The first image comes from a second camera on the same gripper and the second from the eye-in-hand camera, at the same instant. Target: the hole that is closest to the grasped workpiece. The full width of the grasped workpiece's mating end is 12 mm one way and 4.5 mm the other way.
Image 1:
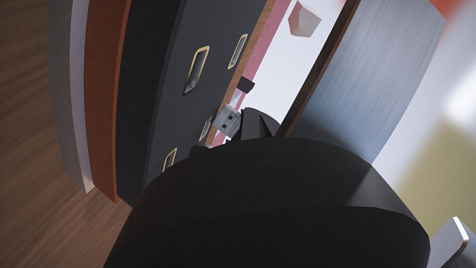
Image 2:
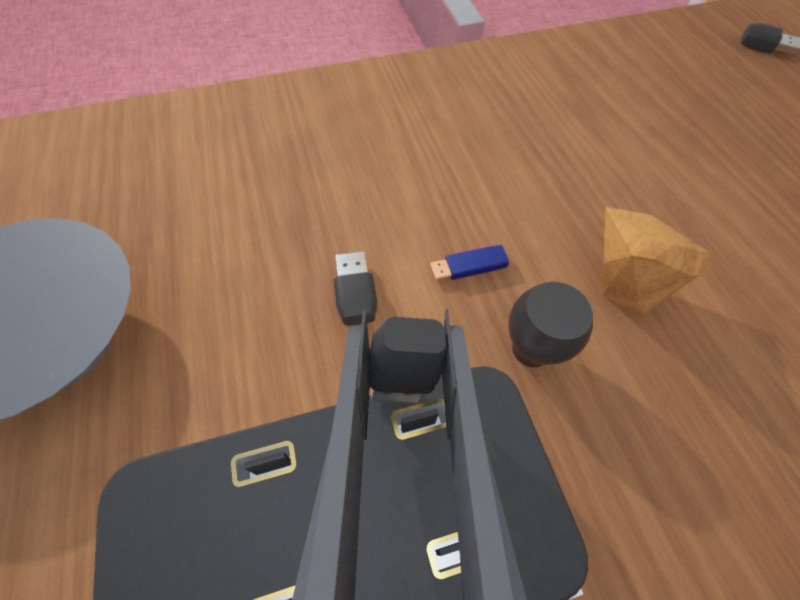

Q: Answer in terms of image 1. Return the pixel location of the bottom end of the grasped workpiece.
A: (218, 113)
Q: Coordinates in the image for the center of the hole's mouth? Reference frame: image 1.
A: (206, 127)
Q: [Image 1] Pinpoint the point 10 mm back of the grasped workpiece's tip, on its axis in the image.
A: (235, 126)
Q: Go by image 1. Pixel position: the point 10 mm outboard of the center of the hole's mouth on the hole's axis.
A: (224, 138)
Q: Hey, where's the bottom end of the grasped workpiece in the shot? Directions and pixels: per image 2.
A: (394, 393)
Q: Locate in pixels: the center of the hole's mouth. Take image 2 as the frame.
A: (421, 418)
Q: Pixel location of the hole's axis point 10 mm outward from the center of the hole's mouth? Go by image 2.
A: (424, 407)
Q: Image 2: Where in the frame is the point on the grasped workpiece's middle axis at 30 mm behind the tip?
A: (414, 335)
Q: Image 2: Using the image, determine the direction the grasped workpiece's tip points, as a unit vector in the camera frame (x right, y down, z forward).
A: [-0.14, 0.57, 0.81]
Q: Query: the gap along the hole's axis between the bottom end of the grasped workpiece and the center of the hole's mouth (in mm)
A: 1.0 mm
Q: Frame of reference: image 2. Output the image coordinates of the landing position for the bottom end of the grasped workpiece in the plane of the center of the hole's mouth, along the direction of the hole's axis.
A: (394, 395)
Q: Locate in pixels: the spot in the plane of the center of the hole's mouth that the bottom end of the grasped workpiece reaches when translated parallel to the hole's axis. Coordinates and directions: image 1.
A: (217, 112)
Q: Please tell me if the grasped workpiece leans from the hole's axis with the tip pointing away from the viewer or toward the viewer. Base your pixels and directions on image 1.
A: toward
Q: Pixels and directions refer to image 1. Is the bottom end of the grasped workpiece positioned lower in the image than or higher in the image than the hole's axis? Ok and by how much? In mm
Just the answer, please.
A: higher, 8.6 mm
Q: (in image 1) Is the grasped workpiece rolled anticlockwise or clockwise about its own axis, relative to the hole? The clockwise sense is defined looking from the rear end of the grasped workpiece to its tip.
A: clockwise
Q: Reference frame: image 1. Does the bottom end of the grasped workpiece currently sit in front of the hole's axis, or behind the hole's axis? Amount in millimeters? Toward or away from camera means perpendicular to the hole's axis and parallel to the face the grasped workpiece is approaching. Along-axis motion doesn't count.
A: behind, 3.0 mm
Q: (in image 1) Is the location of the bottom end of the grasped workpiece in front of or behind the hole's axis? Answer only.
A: behind
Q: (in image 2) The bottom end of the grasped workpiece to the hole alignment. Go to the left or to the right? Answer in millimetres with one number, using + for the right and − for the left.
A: 7.6
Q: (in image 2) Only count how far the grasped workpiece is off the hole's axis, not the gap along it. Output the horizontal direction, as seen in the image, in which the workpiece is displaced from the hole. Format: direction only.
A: left
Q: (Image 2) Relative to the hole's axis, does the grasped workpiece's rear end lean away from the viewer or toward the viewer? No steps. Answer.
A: away
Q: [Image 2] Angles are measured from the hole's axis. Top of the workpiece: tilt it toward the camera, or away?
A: Toward
